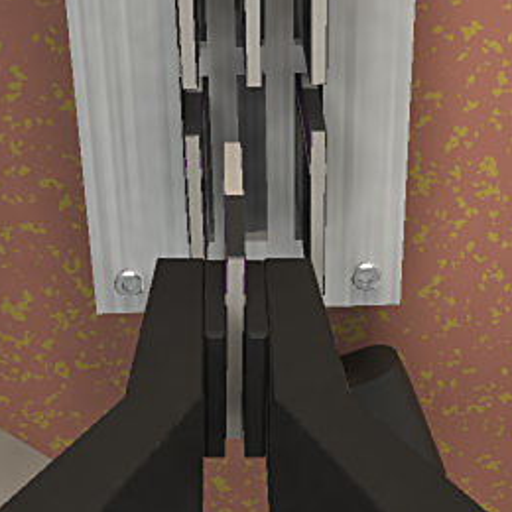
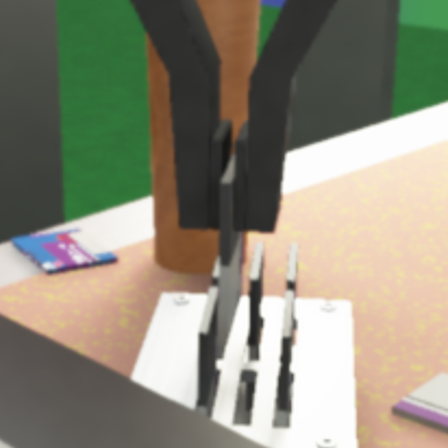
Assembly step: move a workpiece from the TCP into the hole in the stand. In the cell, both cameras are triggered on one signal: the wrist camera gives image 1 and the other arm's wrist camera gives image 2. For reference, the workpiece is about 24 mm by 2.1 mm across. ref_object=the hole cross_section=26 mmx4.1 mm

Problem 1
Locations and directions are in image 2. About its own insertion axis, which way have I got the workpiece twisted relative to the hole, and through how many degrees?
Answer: Clockwise, through 2 degrees.
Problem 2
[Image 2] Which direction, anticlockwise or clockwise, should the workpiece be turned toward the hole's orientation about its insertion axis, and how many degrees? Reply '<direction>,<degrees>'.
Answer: anticlockwise,2
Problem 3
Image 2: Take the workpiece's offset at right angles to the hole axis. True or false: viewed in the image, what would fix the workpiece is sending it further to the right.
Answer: True
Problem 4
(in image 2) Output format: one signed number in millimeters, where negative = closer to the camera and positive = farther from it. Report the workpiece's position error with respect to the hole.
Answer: -2
